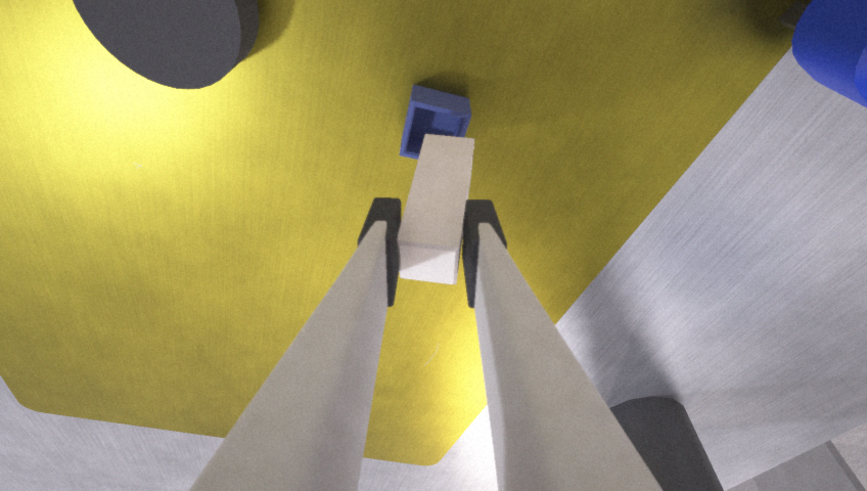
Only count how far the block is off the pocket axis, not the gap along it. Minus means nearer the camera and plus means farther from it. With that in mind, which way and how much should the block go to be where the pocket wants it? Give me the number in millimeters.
-3 mm

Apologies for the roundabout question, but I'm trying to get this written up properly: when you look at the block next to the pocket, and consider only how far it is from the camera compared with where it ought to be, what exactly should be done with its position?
Move it closer to the camera

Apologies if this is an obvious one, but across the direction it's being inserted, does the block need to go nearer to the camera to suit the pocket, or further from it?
nearer

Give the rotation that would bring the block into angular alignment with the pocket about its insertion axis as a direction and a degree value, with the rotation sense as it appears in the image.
clockwise 13 deg

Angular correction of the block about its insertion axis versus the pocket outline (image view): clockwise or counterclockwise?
clockwise

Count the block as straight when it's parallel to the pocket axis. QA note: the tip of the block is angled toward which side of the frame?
Right

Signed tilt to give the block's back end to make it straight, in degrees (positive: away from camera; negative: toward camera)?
-8°

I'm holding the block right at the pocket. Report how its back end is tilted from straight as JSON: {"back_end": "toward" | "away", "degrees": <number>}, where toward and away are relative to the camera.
{"back_end": "away", "degrees": 8}

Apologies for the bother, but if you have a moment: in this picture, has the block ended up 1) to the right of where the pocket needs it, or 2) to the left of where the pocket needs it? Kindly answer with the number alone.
1

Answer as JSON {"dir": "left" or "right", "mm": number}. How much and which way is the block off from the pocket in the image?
{"dir": "right", "mm": 6}

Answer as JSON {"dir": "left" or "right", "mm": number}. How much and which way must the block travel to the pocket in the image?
{"dir": "left", "mm": 6}
